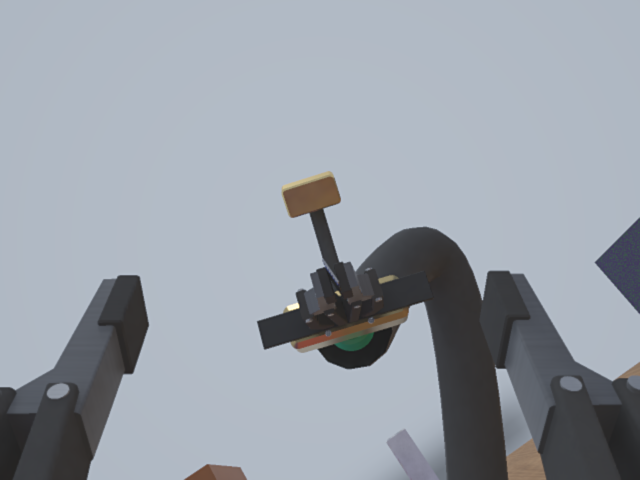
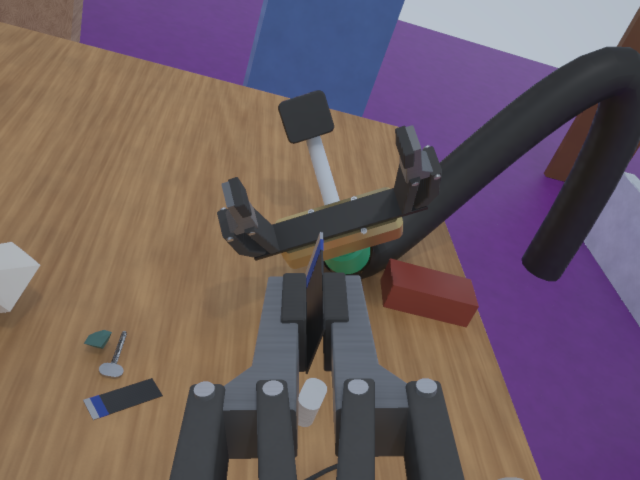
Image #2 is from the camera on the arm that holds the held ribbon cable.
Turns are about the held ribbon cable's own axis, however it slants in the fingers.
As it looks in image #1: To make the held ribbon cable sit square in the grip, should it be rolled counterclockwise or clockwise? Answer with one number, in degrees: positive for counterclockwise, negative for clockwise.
-17.2
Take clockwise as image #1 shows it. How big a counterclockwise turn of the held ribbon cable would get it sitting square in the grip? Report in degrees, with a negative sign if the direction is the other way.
-17.2
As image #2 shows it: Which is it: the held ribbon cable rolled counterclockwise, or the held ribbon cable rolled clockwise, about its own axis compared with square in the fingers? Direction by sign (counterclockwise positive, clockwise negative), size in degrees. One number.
-17.2
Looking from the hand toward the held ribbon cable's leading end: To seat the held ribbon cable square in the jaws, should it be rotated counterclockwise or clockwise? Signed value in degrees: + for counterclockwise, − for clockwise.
+17.2
